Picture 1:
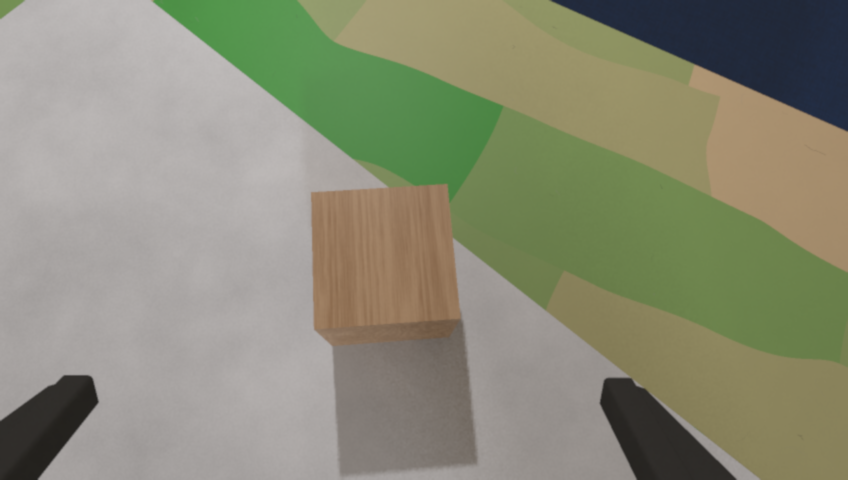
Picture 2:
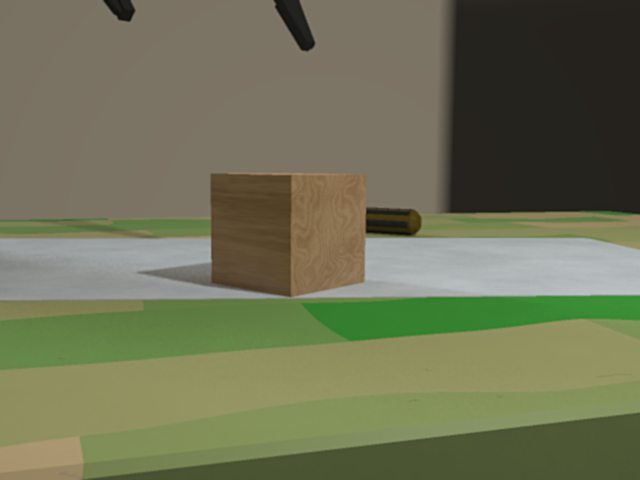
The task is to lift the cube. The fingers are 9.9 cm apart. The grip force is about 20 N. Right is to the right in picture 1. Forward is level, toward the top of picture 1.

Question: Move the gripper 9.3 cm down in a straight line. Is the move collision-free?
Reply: Yes.
